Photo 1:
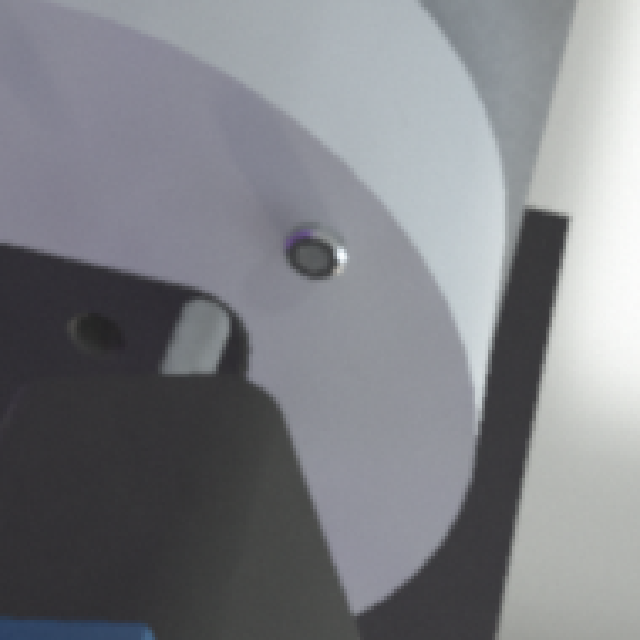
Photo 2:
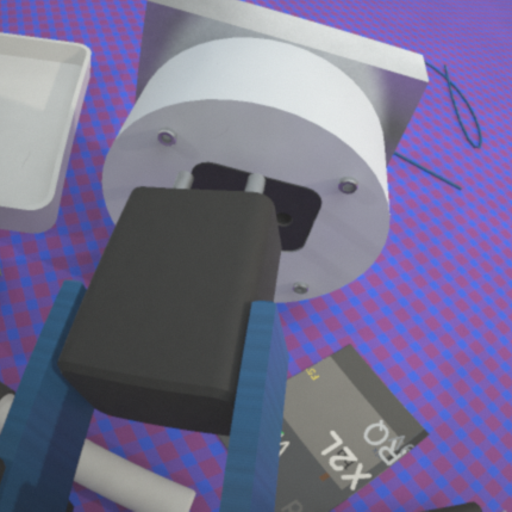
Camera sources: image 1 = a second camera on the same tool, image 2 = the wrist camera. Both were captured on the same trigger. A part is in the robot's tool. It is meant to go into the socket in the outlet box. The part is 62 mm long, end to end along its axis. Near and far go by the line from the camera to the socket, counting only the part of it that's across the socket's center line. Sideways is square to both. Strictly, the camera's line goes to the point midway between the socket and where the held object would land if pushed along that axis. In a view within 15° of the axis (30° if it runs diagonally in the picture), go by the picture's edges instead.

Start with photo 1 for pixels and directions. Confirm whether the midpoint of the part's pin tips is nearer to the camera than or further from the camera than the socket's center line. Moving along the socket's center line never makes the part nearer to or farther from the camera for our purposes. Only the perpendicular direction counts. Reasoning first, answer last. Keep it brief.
Photo 1: tip at (235, 398), socket at (97, 407)
Photo 2: tip at (220, 177), socket at (250, 211)
Let g be the gap along the axis, d the offset away from photo 1's camera, and s the offset to the right in photo 1
s ≈ 11.8 mm
In photo 1 it looks -5.7 mm out along the axis: 0.75 g + 0.66 d - 0.04 s = -5.7
In photo 2 it looks -9.1 mm across the axis (right is positive): 0.96 d + 0.27 s = -9.1
Solving: g = 4.3 mm, d = -12.8 mm
Answer: nearer
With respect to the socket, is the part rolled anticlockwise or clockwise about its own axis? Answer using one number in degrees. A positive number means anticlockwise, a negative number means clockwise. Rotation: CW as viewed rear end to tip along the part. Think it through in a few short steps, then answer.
Across its tip, its midline runs from (213, 399) to (256, 398)
Matched to the socket, that would run from (212, 393) to (257, 403)
So it's rolled about 19° anticlockwise
Answer: 19
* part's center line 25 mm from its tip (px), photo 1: (167, 612)
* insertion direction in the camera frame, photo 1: [0.01, -0.54, 0.84]
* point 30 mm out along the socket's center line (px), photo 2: (233, 300)
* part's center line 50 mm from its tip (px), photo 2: (169, 351)
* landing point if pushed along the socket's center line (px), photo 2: (224, 166)
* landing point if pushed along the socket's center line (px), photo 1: (245, 367)
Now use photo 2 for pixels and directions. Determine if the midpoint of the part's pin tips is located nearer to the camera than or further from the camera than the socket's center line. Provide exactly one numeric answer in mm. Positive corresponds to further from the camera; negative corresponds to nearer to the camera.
-14.4
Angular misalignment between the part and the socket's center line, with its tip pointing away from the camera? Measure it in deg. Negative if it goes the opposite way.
0
